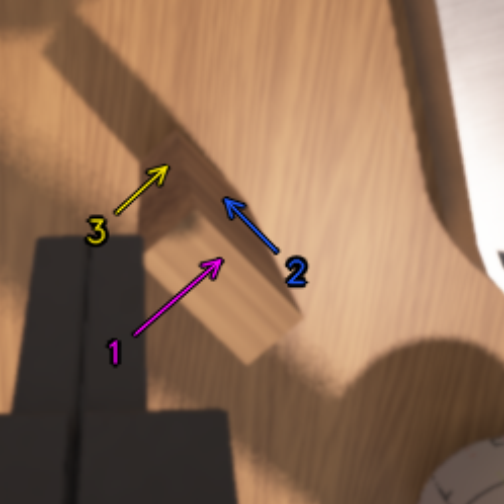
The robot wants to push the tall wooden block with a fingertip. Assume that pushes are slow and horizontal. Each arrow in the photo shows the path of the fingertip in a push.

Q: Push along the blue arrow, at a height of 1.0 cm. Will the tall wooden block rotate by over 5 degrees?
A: Yes
